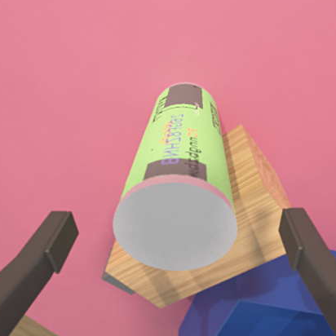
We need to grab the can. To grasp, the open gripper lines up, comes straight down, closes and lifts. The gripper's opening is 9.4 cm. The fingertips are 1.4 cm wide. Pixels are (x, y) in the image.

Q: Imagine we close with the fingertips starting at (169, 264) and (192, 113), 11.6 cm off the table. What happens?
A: It's held firmly, and lifts cleanly.
